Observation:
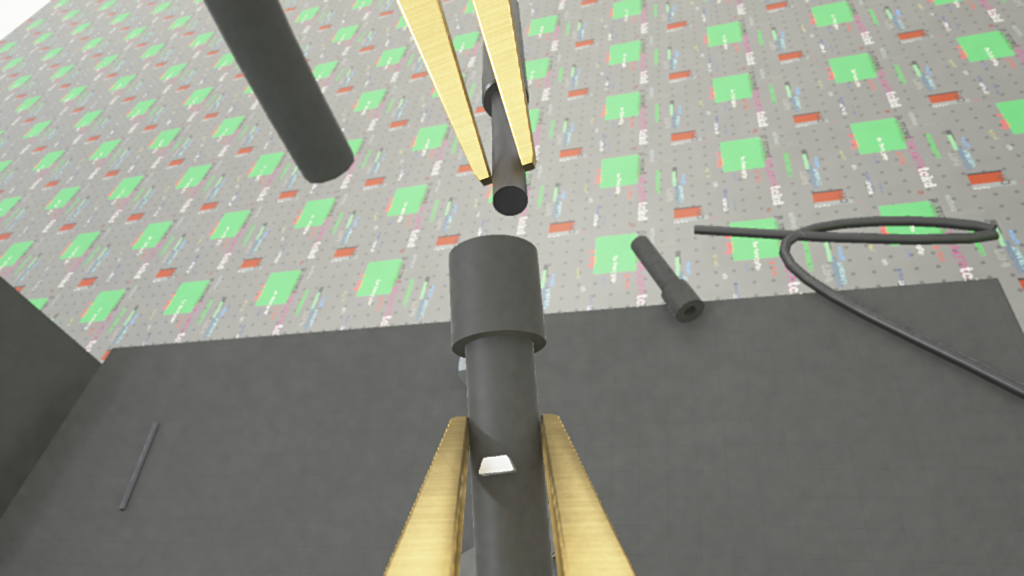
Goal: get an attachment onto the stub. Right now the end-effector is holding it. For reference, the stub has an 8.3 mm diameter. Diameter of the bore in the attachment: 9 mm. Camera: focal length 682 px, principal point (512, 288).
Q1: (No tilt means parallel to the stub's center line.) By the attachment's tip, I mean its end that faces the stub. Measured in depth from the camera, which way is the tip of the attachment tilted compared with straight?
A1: Toward the camera
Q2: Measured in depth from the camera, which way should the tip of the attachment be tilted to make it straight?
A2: Away from the camera
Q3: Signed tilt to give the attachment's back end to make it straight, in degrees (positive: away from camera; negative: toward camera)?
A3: -27°
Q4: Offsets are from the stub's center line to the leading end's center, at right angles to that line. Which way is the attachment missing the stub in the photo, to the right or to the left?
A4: It's missing it to the left.
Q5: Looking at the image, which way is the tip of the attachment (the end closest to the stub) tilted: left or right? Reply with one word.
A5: left
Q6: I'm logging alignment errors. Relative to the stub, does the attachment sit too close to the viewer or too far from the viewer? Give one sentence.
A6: It sits too far from the viewer.
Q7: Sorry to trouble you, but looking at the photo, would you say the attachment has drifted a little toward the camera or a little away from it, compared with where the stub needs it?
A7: away
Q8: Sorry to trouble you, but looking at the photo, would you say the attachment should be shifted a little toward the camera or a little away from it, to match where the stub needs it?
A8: toward
